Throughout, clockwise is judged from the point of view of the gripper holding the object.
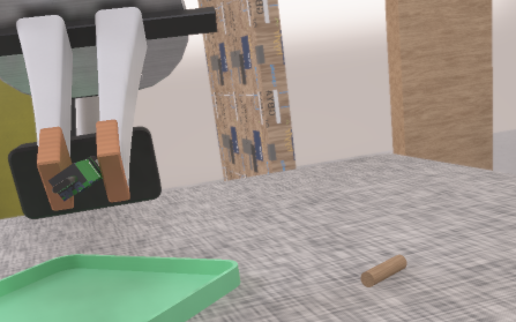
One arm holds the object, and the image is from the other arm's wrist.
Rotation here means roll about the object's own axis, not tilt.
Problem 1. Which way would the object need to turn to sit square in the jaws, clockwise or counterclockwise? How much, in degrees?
26° counterclockwise
